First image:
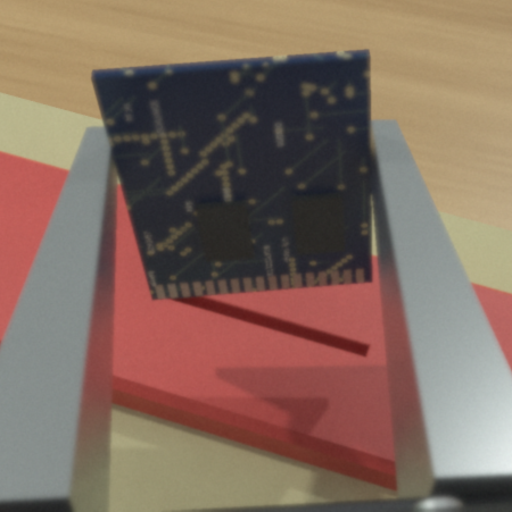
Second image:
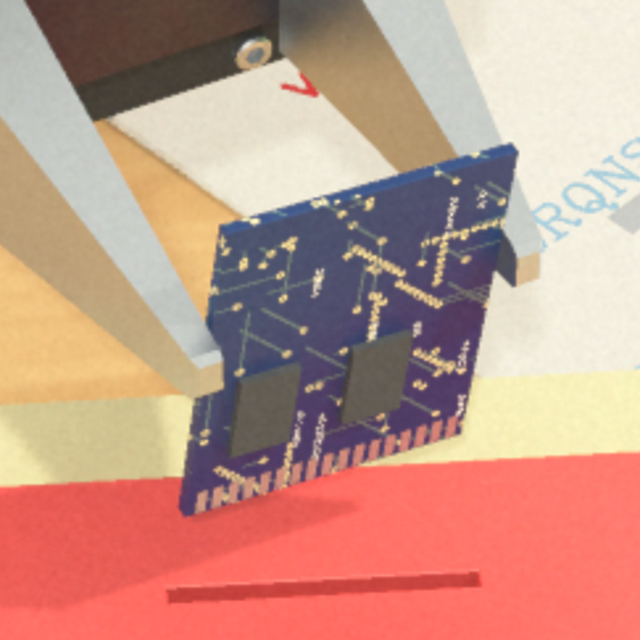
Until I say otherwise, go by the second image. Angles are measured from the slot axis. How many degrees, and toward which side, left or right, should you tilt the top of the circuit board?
6 degrees, left

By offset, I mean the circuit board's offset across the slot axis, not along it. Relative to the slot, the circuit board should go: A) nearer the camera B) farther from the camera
A

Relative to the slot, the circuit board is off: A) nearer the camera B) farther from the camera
B

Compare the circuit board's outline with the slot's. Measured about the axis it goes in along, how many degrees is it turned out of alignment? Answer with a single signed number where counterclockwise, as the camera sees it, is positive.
+21 degrees

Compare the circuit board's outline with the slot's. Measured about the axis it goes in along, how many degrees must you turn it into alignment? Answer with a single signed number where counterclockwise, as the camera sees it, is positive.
-21 degrees

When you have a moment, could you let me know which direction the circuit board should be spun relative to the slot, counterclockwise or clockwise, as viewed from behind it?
Clockwise

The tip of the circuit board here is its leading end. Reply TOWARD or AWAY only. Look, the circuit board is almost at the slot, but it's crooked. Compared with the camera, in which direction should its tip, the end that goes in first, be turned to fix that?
TOWARD

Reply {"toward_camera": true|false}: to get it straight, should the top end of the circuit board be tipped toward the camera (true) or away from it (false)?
{"toward_camera": false}
